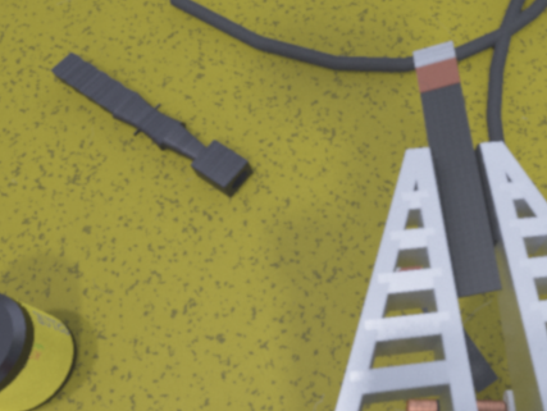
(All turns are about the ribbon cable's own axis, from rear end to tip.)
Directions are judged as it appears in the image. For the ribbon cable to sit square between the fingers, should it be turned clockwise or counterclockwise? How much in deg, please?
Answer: 18° clockwise
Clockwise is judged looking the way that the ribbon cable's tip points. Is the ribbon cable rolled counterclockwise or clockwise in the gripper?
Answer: Counterclockwise
